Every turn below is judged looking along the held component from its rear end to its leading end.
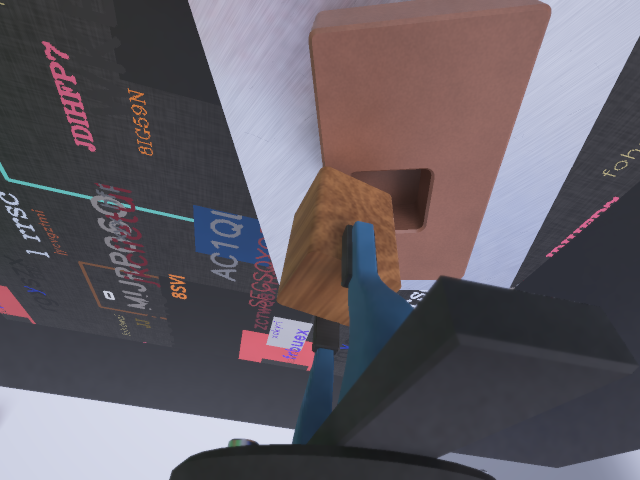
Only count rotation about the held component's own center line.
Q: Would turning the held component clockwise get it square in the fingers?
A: no
